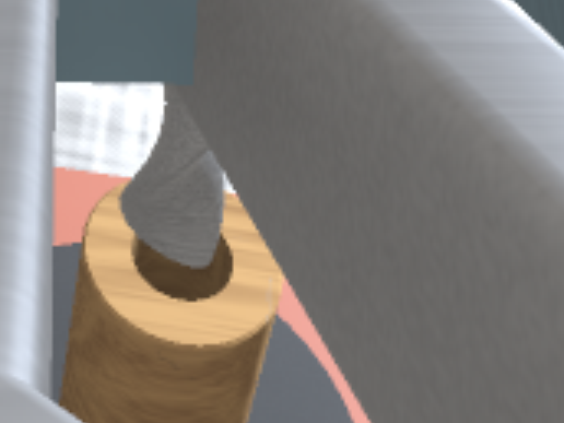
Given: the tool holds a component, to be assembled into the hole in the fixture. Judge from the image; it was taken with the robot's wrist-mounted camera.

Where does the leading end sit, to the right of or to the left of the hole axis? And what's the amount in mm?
left, 2.3 mm

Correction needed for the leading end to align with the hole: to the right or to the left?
right

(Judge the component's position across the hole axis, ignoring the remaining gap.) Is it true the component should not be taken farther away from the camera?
No

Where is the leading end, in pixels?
[165, 233]

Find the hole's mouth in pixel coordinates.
[182, 255]

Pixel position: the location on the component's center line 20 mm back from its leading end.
[187, 119]

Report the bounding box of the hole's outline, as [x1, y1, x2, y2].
[131, 211, 233, 301]

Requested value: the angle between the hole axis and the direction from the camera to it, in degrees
37°

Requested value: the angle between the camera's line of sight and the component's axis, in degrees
37°

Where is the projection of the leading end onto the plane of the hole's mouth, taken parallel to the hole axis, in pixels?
[157, 274]

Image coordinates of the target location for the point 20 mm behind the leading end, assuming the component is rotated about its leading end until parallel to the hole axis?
[187, 119]
